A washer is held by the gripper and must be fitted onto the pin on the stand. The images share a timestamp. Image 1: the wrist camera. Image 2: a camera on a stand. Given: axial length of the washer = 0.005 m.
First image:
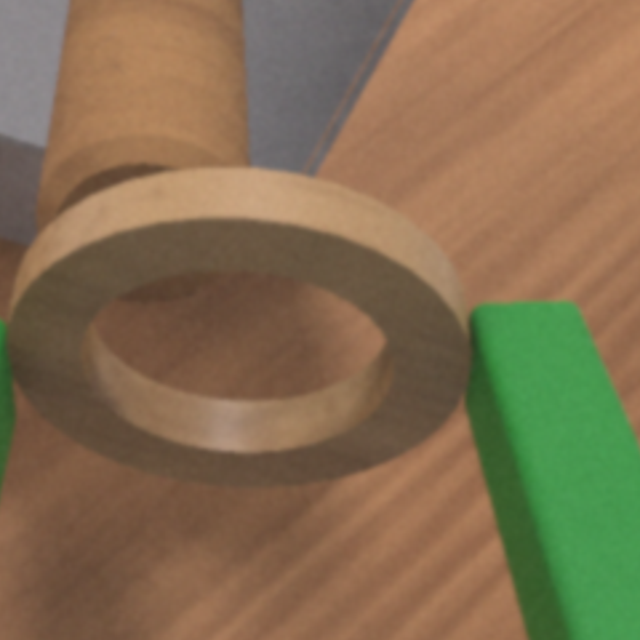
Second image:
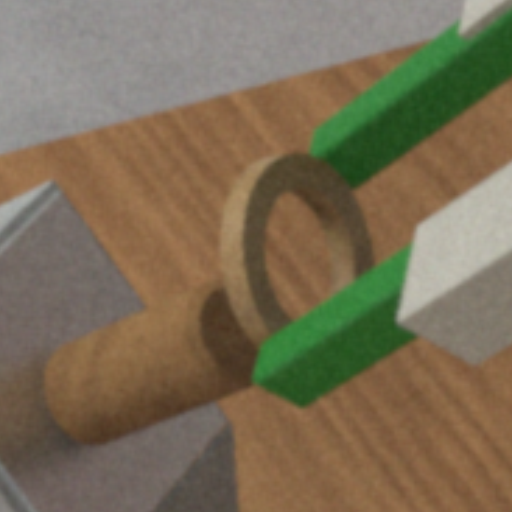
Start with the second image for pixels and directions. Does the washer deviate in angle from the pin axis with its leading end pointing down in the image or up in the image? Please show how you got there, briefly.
Leading end at x=287, y=262
10 mm back along its center line: x=329, y=255
If it were straight, that would be at x=324, y=246
The difference has a component of 10.0 px down in the image
At about 5.39 px/mm, that's 10.0 / 5.39 = 1.9 mm
Its tail end leans asin(1.9 / 10) = 11° that way, so its leading end points up in the image
So: Up
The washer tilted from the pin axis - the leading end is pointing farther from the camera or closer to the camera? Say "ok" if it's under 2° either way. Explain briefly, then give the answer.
If it were straight, the washer would be seen about 47° from end-on
It's seen about 52° from end-on
Its tail end leans 52 - 47 = 5° farther from the camera, so its leading end points closer to the camera
So: Closer
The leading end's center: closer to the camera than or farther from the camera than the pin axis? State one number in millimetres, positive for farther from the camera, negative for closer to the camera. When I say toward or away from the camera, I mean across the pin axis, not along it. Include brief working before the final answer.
The second image: leading end at x=287, y=262, pin at x=234, y=332
The first image: leading end at x=239, y=316, pin at x=143, y=235
Let g be the gap along the axis, d the offset away from the second image's camera, and s the offset downward in the second image
s ≈ -8.3 mm
In the second image it looks 14.3 mm out along the axis: 0.72 g + 0.7 d + 0.01 s = 14.3
In the first image it looks 8.9 mm across the axis (right is positive): 0.8 d - 0.6 s = 8.9
Solving: g = 15.2 mm, d = 4.9 mm
So: 4.9
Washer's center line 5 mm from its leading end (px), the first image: x=236, y=363
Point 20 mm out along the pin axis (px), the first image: x=135, y=381
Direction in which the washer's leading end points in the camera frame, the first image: [0.06, -0.70, 0.71]
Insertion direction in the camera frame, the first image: [-0.01, -0.56, 0.83]
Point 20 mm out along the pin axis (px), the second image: x=306, y=302
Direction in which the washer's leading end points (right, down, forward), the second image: [-0.77, 0.15, 0.62]
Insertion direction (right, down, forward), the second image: [-0.66, 0.31, 0.68]
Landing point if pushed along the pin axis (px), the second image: x=234, y=285
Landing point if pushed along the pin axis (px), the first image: x=236, y=210
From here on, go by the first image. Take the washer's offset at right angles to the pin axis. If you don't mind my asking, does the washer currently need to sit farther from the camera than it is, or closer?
farther
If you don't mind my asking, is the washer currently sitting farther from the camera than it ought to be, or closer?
closer
